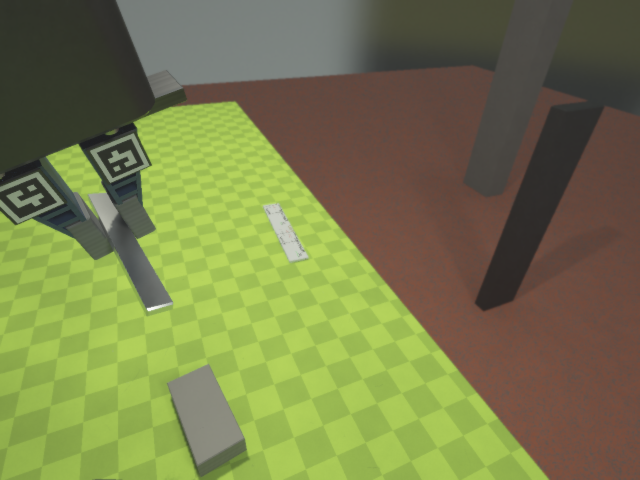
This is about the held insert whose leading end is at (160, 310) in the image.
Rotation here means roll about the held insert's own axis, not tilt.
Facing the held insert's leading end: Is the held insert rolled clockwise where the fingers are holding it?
yes
